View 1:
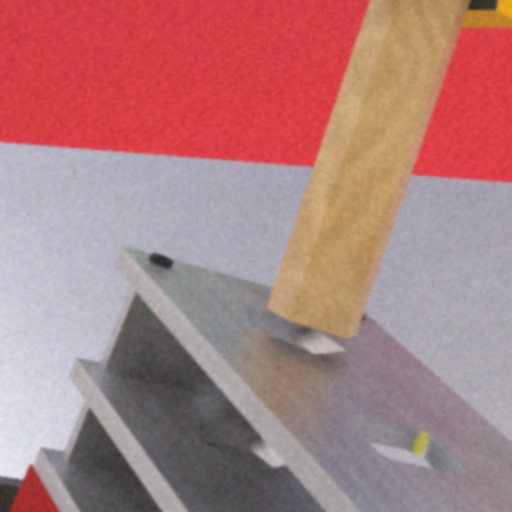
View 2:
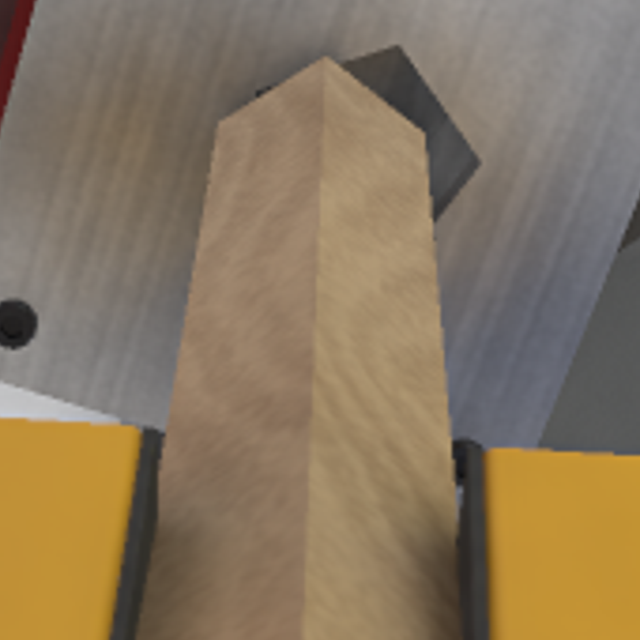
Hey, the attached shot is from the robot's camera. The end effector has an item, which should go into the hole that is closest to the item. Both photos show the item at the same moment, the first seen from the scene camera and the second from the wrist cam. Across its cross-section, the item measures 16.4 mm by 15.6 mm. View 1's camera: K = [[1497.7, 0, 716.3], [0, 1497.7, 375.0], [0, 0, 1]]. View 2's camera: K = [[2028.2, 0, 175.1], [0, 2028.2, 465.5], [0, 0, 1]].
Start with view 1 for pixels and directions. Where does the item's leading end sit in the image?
(313, 323)
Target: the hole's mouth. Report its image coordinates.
(292, 331)
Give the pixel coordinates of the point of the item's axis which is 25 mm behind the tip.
(358, 190)
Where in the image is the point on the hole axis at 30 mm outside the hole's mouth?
(358, 176)
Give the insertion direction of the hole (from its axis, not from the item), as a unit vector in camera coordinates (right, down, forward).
[-0.42, 0.89, 0.15]
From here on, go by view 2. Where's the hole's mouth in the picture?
(357, 163)
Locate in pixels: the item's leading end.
(319, 159)
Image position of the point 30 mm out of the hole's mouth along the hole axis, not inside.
(375, 266)
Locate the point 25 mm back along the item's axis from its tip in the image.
(313, 288)
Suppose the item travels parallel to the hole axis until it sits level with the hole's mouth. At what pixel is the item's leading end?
(318, 153)
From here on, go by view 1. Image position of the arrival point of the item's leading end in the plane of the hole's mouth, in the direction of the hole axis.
(308, 335)
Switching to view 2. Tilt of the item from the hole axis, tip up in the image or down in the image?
Up
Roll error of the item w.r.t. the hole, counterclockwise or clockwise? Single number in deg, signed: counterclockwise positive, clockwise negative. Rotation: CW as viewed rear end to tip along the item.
15
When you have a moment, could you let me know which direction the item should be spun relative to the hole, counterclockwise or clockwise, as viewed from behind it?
Clockwise
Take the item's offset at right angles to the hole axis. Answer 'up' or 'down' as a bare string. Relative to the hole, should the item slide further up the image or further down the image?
down
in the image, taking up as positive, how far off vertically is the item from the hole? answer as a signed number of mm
+0.8 mm
